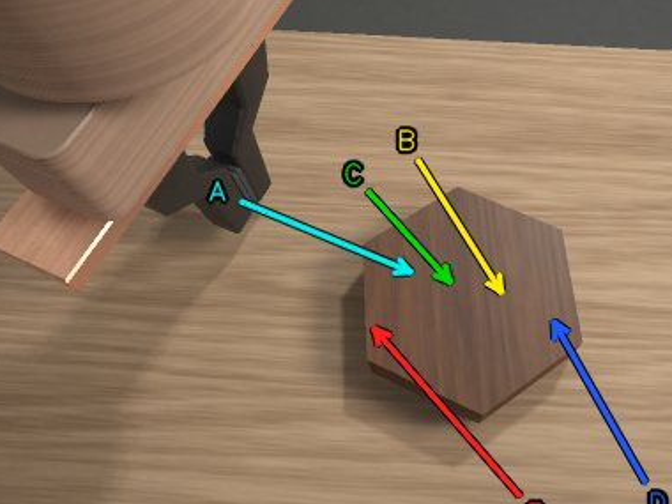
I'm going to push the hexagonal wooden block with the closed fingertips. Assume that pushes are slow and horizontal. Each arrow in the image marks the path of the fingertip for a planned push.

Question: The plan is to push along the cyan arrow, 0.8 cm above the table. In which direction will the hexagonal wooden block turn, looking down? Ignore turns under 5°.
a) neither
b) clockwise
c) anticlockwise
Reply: a
